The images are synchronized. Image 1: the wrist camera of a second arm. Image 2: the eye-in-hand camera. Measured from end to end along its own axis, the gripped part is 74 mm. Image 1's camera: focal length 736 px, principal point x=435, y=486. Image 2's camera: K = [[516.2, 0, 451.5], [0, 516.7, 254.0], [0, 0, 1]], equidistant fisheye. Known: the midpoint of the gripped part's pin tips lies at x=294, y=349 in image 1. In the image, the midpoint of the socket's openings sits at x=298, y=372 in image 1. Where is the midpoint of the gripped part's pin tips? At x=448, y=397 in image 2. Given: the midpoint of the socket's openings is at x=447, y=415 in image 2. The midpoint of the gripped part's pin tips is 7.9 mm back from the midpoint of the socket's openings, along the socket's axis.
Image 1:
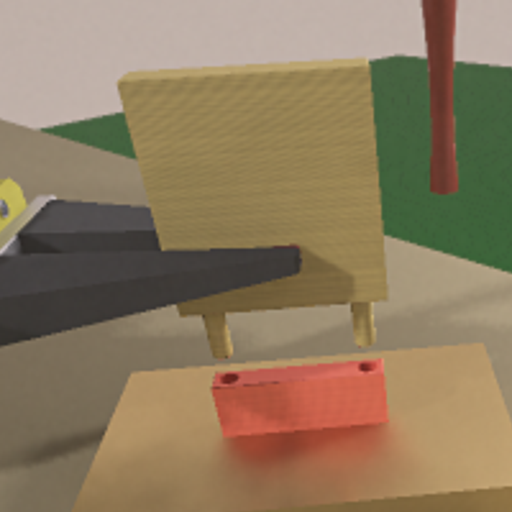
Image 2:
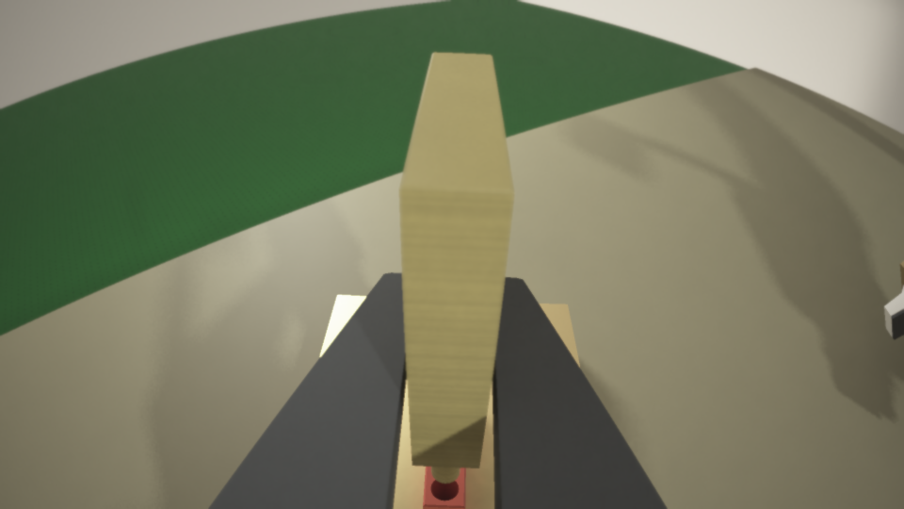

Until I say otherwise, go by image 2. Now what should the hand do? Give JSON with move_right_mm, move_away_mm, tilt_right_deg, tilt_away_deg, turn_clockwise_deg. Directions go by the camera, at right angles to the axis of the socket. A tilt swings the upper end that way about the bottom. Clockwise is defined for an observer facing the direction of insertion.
{"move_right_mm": 0.0, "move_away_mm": 0.0, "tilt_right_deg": 0, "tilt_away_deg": 0, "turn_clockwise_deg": 0}
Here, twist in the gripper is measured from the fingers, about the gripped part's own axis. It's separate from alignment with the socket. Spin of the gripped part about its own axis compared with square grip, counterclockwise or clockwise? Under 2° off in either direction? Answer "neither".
neither
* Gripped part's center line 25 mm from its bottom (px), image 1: x=280, y=268
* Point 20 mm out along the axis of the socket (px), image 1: x=288, y=311
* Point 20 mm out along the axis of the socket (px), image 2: x=449, y=365
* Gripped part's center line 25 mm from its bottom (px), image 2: x=451, y=324
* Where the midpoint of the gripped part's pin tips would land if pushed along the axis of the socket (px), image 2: x=447, y=415
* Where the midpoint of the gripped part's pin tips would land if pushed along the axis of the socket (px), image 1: x=298, y=372
